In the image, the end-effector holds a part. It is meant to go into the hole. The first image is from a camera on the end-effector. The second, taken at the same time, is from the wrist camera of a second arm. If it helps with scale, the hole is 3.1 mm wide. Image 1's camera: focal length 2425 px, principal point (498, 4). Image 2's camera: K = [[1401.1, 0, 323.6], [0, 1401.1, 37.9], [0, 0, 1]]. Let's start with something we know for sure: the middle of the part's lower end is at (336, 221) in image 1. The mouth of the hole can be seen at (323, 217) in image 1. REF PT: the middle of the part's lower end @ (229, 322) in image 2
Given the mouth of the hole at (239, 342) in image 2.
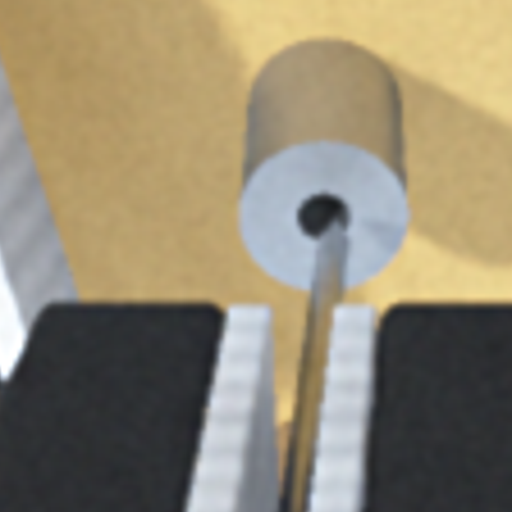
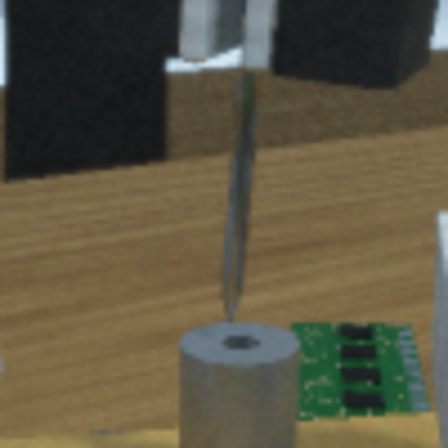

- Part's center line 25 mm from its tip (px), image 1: (304, 466)
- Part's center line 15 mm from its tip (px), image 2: (244, 141)
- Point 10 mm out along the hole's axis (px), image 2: (242, 223)
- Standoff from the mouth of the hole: 1.9 mm
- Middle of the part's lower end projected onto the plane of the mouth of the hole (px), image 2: (228, 344)
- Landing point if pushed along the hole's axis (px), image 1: (336, 207)

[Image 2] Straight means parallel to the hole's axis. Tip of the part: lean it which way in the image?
Right

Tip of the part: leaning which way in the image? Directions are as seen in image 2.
Left

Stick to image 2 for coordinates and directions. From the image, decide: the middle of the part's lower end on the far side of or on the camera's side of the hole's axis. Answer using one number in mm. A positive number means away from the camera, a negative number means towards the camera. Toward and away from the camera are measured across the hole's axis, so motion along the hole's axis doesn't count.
-0.4

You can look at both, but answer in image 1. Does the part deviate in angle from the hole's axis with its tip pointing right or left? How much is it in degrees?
Right, 4°

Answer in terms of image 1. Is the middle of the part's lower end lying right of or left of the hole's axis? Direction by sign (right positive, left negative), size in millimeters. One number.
0.7

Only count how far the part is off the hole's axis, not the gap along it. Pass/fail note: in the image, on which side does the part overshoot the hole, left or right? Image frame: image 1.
Right
